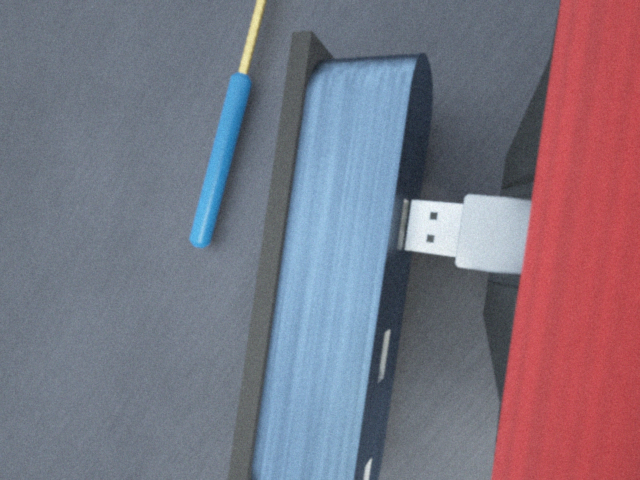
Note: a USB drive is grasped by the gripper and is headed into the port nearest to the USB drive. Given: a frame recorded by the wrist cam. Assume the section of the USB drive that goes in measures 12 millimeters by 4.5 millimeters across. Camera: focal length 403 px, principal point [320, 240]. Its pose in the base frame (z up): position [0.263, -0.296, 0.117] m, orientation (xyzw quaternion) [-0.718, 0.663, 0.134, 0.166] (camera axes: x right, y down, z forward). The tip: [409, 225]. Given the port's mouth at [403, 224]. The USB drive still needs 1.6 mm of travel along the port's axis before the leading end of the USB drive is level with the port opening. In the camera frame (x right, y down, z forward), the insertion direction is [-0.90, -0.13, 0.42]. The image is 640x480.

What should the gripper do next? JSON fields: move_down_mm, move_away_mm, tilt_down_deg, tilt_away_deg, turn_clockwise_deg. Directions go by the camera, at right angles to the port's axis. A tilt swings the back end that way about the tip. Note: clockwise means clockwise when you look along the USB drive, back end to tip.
{"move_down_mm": 0.0, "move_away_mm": 0.0, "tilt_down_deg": 0, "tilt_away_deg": 0, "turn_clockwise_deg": 0}
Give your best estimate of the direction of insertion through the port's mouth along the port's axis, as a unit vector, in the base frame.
[0.06, 1.00, 0.00]
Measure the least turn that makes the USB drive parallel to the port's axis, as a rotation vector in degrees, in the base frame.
[0, 0, 0]
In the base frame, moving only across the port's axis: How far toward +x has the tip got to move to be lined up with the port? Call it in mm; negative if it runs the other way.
0.0
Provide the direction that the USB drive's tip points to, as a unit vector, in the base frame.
[0.06, 1.00, 0.00]
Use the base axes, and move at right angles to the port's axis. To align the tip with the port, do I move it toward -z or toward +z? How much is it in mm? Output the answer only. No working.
0.0 mm
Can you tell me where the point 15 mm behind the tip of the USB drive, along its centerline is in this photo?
[475, 232]
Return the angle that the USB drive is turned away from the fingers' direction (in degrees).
65
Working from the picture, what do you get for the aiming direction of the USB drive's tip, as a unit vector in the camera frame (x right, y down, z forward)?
[-0.90, -0.13, 0.42]
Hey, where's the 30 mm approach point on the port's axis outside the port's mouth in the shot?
[542, 240]
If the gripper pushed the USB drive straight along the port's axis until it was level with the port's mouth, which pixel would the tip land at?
[403, 224]
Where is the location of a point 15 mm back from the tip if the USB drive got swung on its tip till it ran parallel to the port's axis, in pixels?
[475, 233]
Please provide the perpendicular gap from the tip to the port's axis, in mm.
0.0
